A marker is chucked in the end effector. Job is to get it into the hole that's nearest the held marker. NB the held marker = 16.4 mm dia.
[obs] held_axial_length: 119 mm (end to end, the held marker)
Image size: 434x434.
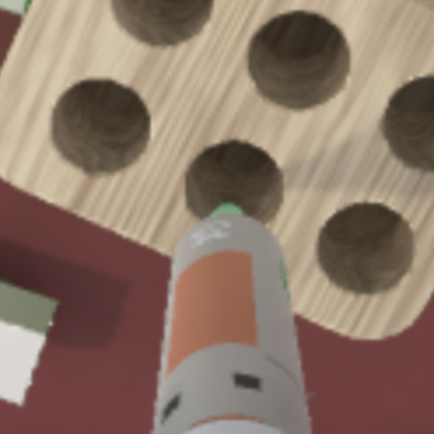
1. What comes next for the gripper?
Swing the marker's rear end 2 degrees left and 7 degrees away from the camera, pivoting on its leading end. Shift the marker 0.9 mm right and 0.5 mm away from the camera. Then push it straight in.
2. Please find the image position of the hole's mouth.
(234, 189)
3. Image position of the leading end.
(227, 204)
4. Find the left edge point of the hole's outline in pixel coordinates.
(185, 183)
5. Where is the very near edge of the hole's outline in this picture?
(240, 142)
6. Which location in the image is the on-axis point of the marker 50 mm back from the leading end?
(229, 300)
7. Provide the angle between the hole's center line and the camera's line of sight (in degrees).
21 degrees
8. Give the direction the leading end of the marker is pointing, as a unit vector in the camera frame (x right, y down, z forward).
[-0.02, -0.13, 0.99]
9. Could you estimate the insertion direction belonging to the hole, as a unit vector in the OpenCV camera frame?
[0.03, -0.25, 0.97]
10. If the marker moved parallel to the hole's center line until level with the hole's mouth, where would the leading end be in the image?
(230, 185)
